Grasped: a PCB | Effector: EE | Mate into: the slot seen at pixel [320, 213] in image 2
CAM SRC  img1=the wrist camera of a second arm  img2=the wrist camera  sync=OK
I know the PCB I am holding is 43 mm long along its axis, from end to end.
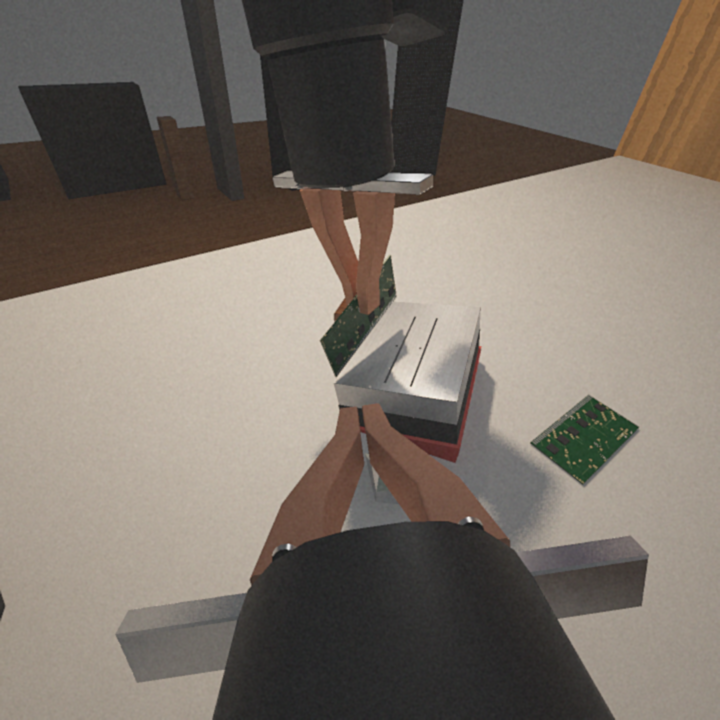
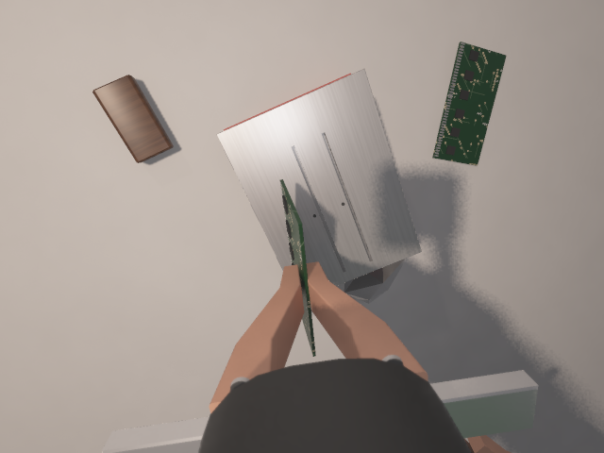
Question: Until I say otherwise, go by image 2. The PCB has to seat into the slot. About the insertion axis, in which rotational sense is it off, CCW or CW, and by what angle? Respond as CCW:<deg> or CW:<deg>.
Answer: CW:15

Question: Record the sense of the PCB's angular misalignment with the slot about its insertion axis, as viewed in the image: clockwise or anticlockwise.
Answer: clockwise

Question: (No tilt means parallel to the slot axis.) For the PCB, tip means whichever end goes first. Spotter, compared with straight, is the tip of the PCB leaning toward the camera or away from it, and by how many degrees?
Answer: Toward the camera, 15°

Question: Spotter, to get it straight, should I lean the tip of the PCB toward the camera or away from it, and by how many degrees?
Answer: Away from the camera, 15°

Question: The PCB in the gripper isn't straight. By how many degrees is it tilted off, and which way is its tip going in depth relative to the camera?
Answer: 15°, tip toward the camera

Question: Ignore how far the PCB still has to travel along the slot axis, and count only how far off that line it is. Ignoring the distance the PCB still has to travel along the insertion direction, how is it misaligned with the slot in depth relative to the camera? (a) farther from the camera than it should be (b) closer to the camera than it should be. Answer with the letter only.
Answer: a

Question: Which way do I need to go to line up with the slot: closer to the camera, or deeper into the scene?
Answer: Closer to the camera.

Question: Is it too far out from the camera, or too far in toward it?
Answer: Too far out from the camera, 11.4 mm.

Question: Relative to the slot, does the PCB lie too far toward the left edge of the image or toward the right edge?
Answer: It lies too far toward the left edge.

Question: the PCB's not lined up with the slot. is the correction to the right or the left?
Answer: to the right

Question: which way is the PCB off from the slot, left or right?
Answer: left

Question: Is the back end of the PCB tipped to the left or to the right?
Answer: right
